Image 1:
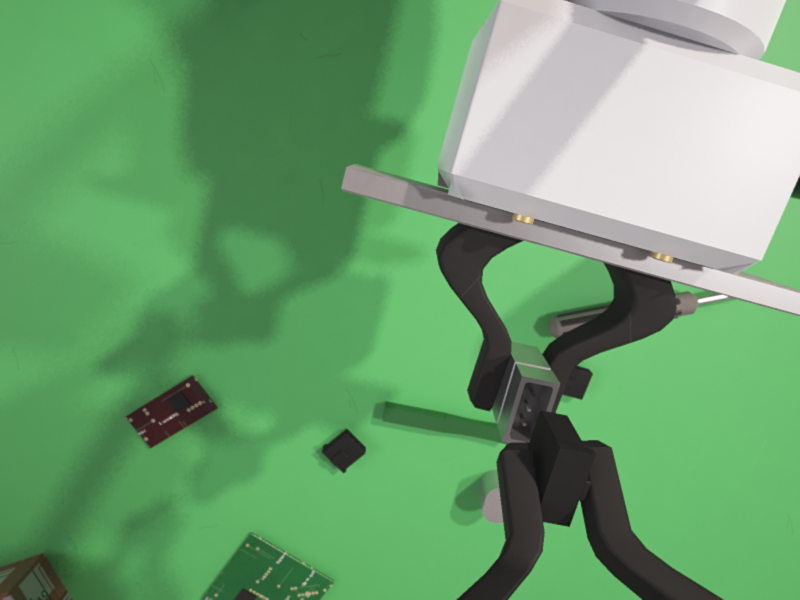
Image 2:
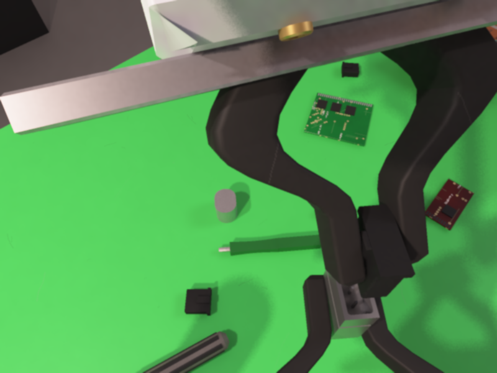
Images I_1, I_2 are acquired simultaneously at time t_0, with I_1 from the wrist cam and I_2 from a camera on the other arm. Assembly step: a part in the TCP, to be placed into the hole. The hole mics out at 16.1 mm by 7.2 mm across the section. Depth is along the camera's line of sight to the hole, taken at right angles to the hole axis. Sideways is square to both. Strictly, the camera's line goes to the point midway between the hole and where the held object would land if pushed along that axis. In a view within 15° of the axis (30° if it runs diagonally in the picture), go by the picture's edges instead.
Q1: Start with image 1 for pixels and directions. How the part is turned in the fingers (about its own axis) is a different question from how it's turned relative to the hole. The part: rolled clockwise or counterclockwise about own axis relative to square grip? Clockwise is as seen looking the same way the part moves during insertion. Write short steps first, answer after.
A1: Across its leading end, its midline runs from [529, 439] to [558, 445]
Square in the fingers, that would run from [529, 442] to [559, 441]
So it's rolled about 14° clockwise
Answer: clockwise

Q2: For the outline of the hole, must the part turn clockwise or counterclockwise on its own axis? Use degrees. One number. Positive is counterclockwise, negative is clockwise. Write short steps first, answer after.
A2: Across its leading end, its midline runs from [529, 439] to [558, 445]
Matched to the hole, that would run from [529, 439] to [558, 445]
So it's rolled about 0°
Answer: 0

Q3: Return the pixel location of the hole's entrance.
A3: [530, 413]

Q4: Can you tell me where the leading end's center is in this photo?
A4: [544, 442]

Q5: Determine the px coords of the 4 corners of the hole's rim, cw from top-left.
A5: [525, 381], [553, 387], [535, 443], [508, 438]

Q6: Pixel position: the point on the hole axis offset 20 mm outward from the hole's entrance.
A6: [551, 458]

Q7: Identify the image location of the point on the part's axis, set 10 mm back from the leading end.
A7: [555, 468]

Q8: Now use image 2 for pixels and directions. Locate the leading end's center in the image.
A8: [365, 267]

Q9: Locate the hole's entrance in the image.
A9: [353, 285]

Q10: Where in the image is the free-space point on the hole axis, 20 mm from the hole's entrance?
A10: [372, 257]

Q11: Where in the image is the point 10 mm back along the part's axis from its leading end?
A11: [376, 251]

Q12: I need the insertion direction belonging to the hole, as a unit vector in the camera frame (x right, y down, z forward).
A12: [0.02, 0.58, 0.81]

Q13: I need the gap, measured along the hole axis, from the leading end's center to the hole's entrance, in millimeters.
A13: 13.7 mm

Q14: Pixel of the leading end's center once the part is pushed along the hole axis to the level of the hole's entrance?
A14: [353, 286]

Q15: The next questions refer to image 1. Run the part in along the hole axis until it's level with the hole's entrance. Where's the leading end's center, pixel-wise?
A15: [530, 412]

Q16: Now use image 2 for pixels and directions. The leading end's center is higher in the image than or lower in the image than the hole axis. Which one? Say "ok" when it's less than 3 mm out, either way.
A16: ok
